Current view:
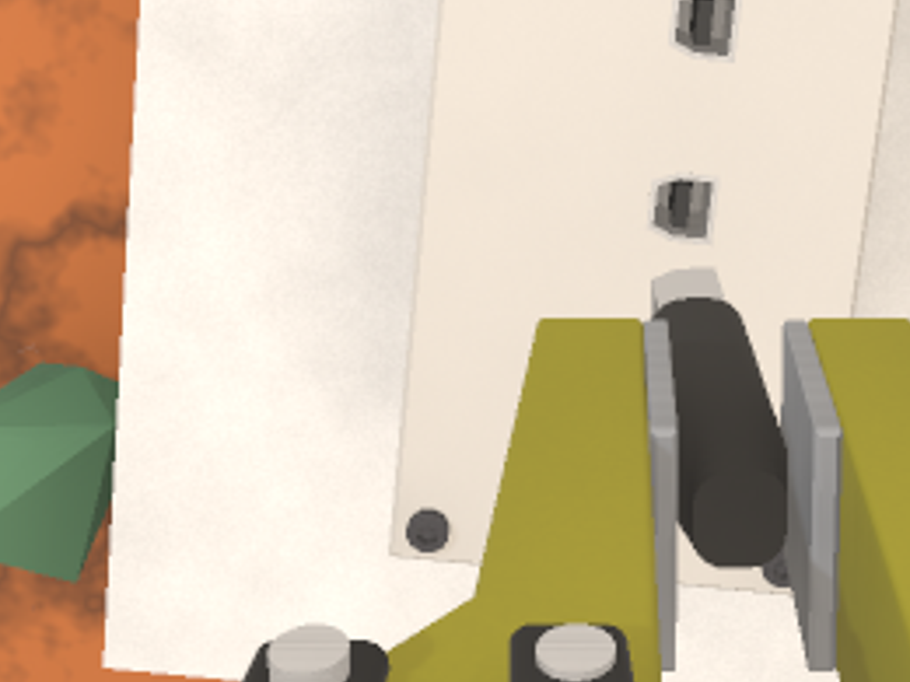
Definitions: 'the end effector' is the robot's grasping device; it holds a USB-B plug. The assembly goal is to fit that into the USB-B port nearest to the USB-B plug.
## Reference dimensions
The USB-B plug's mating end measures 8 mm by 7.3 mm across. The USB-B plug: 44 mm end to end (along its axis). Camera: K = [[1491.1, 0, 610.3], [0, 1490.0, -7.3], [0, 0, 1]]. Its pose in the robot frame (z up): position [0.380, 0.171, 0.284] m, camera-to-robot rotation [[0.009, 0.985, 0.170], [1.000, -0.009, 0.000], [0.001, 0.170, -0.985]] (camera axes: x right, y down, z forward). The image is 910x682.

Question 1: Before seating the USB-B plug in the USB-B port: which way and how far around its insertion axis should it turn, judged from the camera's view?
clockwise 6°
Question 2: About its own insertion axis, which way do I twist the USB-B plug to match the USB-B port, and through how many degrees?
Clockwise, through 6 degrees.
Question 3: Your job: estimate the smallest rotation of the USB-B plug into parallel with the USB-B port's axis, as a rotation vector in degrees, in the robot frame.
[4, -4, 0]
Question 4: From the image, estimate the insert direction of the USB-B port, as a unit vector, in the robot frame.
[0.00, 0.00, -1.00]
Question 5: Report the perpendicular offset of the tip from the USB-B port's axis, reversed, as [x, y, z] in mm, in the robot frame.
[0.1, 1.6, 0.0]
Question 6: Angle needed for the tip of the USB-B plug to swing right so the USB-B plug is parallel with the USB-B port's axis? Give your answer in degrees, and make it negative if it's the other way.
+3
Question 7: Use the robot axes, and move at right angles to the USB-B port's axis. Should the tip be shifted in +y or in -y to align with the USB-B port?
+y
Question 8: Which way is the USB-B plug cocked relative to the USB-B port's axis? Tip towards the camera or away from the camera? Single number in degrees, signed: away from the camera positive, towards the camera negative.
-4
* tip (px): x=682, y=299
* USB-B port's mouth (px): x=682, y=207
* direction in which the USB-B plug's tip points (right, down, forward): [-0.07, -0.23, 0.97]
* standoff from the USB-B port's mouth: 34.5 mm
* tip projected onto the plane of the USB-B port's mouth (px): x=670, y=207
